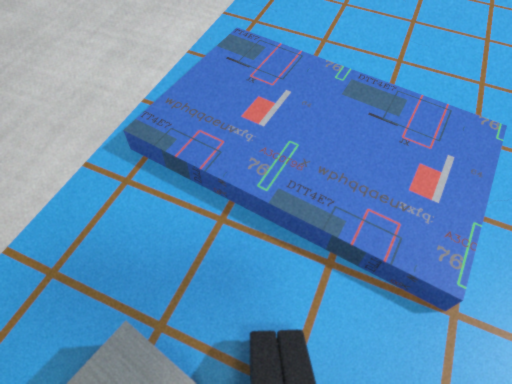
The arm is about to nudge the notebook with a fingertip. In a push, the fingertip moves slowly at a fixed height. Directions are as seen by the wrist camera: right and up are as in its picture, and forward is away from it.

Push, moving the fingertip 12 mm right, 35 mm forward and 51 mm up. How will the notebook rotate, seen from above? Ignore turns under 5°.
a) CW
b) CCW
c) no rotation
c
